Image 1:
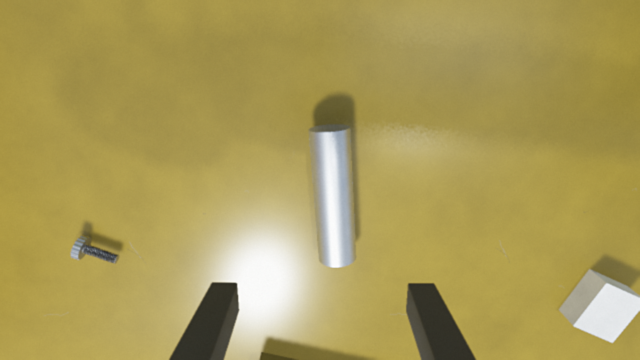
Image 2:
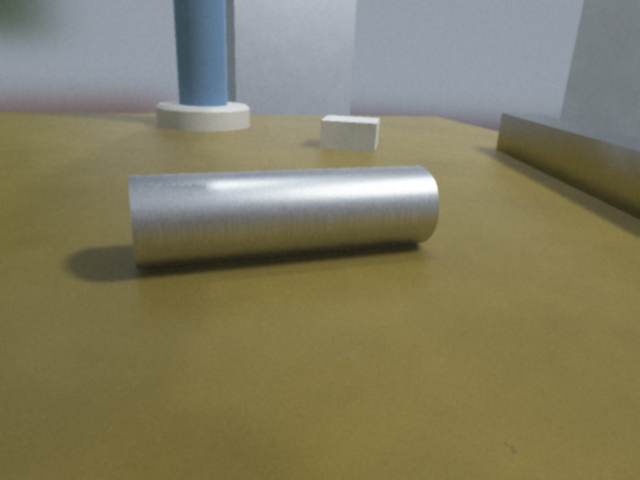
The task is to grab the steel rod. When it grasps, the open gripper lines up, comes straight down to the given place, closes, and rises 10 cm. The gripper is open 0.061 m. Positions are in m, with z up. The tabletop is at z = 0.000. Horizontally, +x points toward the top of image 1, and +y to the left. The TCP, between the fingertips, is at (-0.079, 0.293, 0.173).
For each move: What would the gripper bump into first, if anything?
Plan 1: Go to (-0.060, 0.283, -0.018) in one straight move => The table
